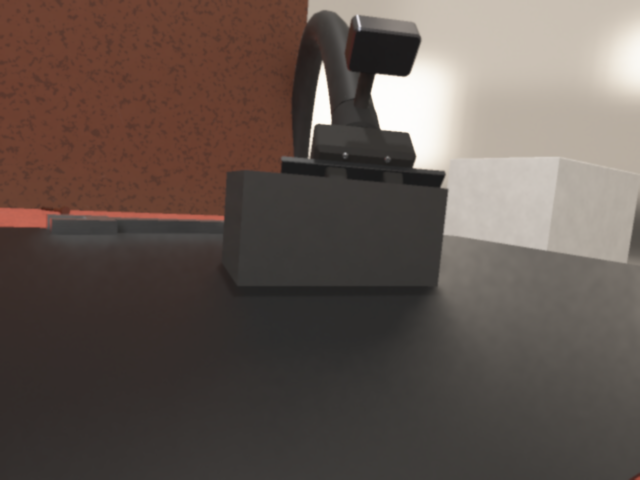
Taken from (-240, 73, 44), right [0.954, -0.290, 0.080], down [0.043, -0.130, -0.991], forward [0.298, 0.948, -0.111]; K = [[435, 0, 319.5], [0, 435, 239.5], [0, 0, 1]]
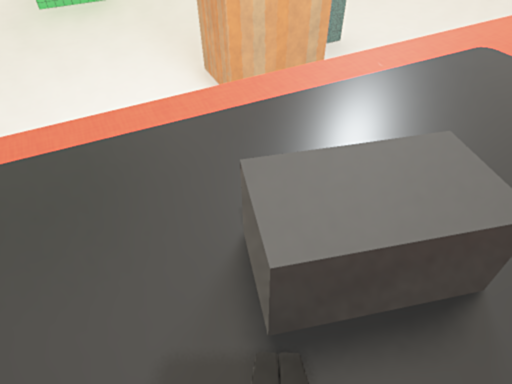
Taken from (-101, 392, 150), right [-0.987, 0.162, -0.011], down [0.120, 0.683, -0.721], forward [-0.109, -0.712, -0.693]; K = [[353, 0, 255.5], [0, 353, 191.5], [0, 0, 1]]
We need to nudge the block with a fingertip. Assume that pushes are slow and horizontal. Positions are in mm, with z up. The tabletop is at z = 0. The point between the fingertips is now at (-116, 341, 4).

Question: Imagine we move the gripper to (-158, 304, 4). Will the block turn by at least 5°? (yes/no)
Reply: yes

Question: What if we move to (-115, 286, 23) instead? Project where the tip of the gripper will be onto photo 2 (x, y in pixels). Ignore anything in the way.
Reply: (252, 230)
